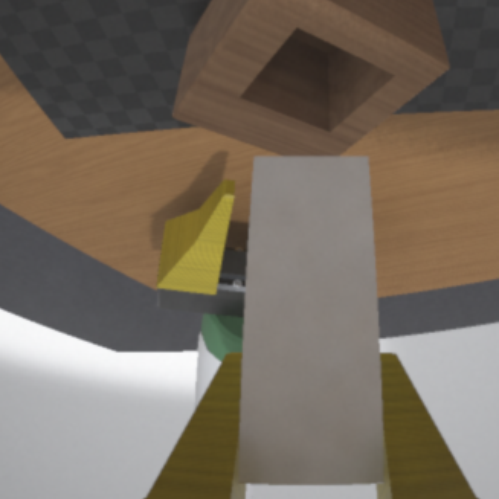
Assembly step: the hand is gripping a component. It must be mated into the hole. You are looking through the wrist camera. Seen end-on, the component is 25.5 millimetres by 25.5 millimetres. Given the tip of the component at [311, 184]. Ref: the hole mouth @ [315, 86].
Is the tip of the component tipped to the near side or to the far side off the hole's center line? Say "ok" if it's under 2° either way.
ok
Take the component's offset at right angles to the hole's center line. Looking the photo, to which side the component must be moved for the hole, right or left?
Right
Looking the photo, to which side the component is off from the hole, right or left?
Left
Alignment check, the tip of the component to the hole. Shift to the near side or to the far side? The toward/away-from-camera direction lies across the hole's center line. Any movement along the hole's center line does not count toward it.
Near side
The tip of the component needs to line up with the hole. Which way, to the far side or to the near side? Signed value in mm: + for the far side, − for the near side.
-3.8
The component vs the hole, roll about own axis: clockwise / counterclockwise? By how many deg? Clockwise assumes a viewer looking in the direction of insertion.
Counterclockwise, 33°
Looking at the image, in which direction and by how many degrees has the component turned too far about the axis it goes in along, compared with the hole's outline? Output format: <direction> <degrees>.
counterclockwise 33
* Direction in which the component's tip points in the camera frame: [0.00, -0.86, 0.52]
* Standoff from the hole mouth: 28.8 mm
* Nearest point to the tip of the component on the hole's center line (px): [315, 176]
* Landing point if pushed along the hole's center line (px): [311, 95]
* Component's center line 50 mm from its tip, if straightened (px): [311, 394]
